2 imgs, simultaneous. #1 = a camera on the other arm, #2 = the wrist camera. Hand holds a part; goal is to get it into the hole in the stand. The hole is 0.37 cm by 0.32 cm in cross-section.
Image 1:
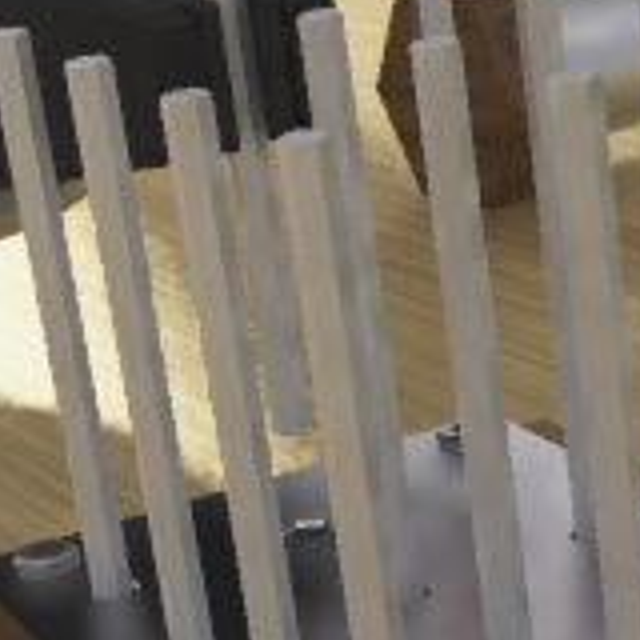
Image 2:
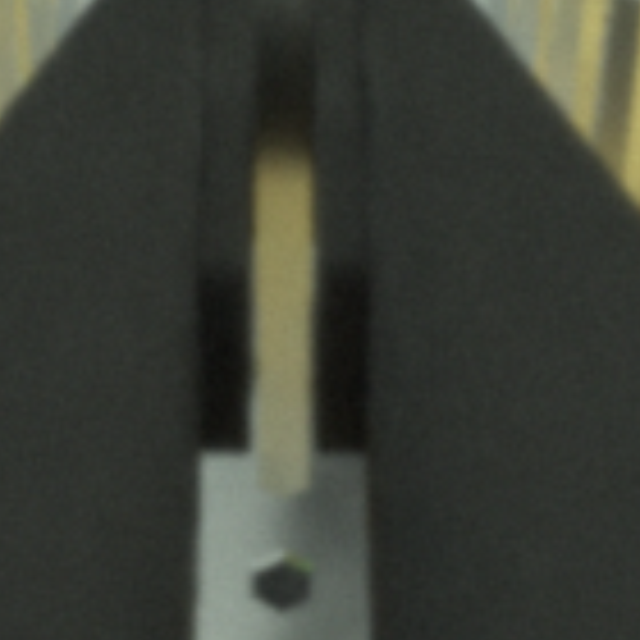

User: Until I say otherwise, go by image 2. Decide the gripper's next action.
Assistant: It's lined up and straight, so guide it straight in.
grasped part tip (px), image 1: [292, 430]
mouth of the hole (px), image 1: [308, 530]
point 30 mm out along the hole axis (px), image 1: [249, 160]
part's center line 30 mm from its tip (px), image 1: [232, 47]
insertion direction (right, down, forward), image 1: [0.11, 0.92, 0.37]
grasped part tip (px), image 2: [283, 479]
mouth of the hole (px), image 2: [282, 581]
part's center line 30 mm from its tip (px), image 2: [283, 47]
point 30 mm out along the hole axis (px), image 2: [283, 183]
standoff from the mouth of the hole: 8.5 mm
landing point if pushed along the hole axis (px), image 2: [283, 580]
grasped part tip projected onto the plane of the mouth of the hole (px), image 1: [307, 530]
